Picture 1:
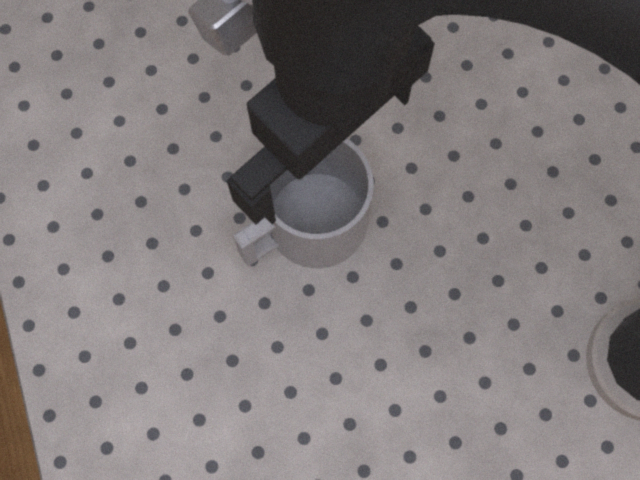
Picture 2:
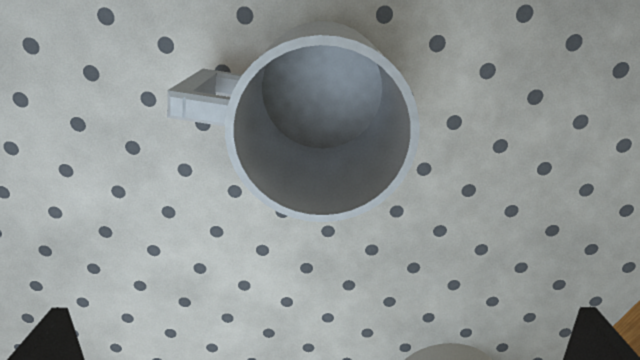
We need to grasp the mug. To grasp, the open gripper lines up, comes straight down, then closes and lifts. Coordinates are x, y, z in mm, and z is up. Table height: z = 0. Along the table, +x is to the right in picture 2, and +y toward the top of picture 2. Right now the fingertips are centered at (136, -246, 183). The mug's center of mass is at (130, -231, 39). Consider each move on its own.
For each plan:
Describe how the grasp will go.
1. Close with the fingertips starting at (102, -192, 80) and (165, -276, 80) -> It's held firmly, and lifts cleanly.
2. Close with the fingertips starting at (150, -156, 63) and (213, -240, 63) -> The fingers miss it, and close on air.
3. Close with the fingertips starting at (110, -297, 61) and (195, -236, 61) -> It slips out as the fingers close.
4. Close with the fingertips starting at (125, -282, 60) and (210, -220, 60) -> It slips out as the fingers close.
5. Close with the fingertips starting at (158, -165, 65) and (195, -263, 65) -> A finger catches its edge, and pushes it aside.
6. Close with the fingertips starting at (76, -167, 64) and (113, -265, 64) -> A finger hits the mug on the way in.
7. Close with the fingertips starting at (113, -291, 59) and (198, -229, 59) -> It slips out as the fingers close.
